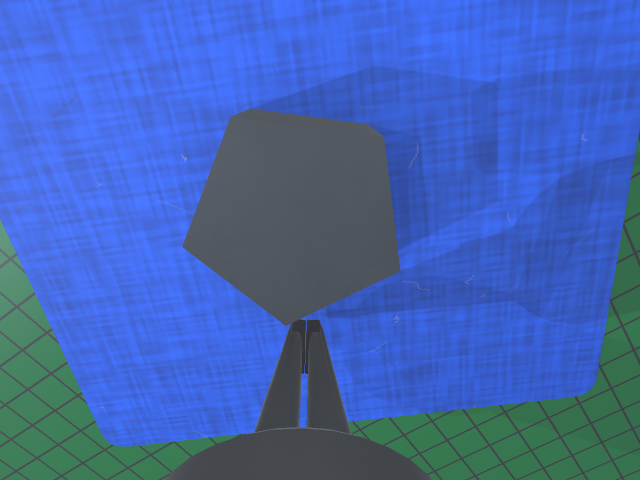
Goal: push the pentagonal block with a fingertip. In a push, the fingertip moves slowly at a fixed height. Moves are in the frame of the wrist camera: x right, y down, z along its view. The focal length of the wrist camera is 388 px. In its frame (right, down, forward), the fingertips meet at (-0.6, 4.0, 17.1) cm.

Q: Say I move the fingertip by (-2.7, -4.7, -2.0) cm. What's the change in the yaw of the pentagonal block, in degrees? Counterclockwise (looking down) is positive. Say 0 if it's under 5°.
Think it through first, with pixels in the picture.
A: The push goes from (306, 330) to (234, 221).
In the picture, it goes mostly up.
The center of mass is at (299, 208). Projected to the push's height, it's at (299, 203).
The push's line passes left of the center of mass.
Pushing up, left of the center of mass, turns it clockwise.
Answer: -40
